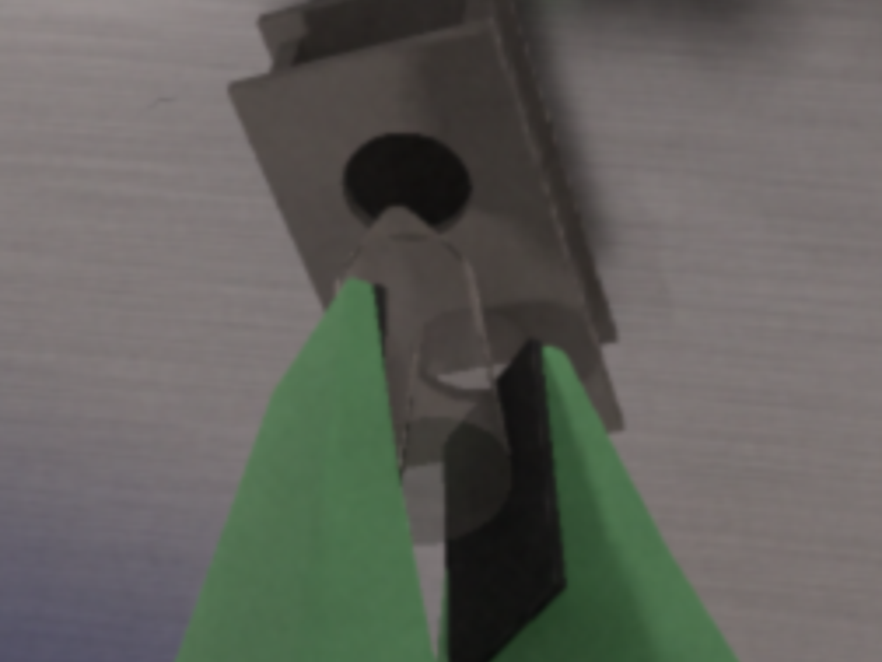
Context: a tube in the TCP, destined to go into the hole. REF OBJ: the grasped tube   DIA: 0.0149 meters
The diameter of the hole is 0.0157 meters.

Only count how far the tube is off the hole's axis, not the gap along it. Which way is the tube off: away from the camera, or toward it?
toward

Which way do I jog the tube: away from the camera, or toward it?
away

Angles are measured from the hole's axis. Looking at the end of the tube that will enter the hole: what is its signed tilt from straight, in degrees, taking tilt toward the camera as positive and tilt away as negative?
-2.7°

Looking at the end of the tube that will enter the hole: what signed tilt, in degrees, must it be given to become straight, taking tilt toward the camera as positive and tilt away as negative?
2.7°

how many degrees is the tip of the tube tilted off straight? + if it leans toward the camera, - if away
-2.7°

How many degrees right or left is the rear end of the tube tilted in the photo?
9.4° right.

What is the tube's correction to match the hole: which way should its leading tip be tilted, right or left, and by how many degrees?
Right, 9.4 degrees

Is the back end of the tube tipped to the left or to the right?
right
